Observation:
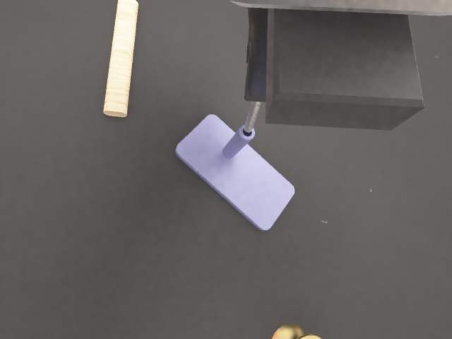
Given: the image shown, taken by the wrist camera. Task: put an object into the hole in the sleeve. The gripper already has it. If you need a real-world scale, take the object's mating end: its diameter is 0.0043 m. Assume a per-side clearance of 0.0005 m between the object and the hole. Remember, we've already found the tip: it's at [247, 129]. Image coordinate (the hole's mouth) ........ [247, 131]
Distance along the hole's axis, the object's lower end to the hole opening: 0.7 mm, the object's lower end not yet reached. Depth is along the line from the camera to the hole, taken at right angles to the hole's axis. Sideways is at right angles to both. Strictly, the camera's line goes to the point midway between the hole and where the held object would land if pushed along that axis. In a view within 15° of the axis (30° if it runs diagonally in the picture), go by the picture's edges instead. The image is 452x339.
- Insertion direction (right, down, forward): [-0.28, 0.25, 0.93]
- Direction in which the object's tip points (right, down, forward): [-0.15, 0.56, 0.82]
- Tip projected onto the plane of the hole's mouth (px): [247, 130]
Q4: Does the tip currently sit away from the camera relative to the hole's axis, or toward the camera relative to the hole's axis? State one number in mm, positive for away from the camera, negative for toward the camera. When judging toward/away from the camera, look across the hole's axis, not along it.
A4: 0.6
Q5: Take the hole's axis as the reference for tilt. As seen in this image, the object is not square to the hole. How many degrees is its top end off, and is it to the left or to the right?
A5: 17 degrees, to the left
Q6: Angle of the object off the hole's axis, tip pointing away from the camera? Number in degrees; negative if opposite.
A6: -11
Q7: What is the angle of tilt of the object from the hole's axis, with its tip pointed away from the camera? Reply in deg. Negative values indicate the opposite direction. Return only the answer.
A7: -11
